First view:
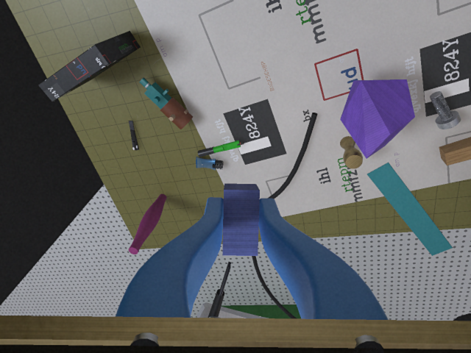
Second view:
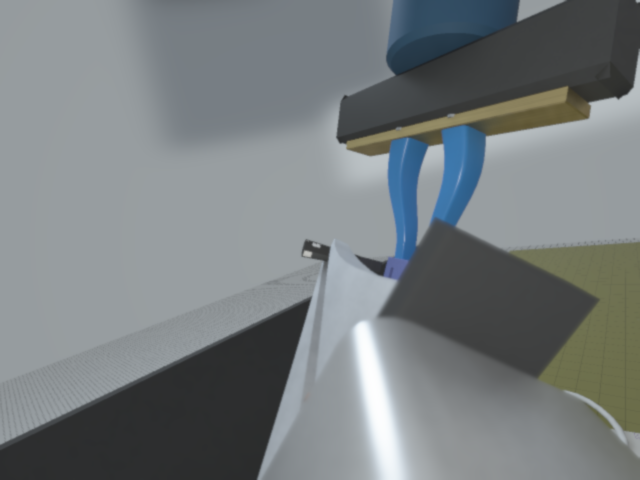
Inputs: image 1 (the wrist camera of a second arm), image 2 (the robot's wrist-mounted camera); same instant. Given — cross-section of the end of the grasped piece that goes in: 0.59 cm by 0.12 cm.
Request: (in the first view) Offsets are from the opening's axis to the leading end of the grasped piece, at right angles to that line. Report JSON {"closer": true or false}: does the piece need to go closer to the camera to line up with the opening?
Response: {"closer": false}

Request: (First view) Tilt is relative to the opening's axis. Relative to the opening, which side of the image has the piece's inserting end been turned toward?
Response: Right

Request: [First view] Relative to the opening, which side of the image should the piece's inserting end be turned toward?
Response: Left

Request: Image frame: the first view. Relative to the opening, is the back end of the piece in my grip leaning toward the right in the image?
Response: No

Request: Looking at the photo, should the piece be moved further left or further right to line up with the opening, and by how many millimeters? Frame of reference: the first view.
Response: Further right, 1.9 mm

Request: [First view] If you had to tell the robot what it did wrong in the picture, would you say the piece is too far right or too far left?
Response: I'd say it's too far left.

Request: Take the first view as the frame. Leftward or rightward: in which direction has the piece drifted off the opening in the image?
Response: Leftward
